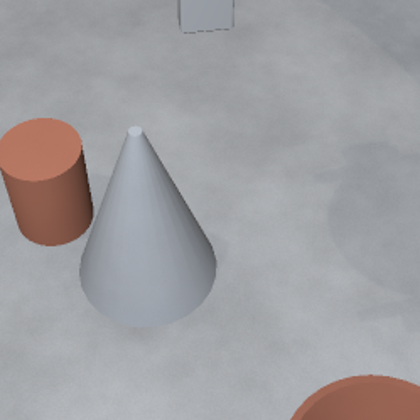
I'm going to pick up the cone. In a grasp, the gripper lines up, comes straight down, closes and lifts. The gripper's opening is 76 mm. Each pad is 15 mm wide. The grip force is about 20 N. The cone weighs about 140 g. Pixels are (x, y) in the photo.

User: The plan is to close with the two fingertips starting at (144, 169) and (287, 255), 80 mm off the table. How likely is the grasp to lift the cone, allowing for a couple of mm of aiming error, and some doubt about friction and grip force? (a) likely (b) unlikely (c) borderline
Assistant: b
